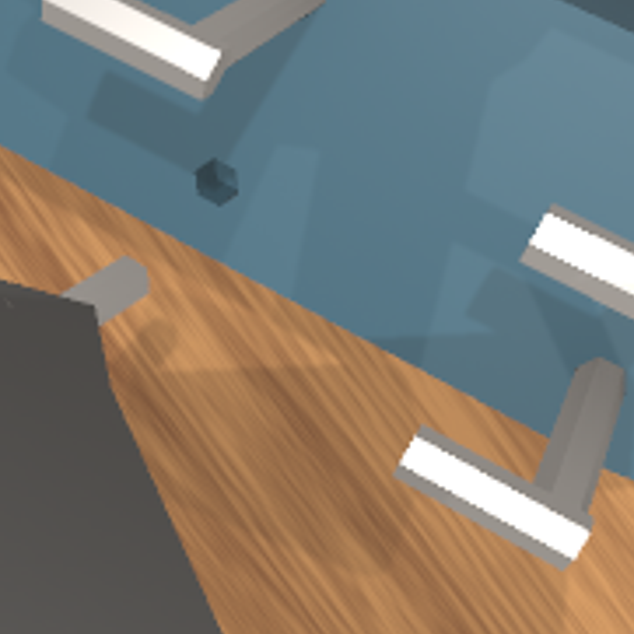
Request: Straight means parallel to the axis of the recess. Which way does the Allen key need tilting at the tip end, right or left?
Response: Left
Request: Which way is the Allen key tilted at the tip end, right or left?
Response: Right
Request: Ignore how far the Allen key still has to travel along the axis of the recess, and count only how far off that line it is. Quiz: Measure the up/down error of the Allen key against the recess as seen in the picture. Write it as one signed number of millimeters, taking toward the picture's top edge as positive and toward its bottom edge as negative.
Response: -4.9 mm
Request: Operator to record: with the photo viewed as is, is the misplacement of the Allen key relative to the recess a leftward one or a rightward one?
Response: Leftward
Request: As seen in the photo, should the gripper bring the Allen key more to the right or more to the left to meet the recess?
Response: It should bring it more to the right.
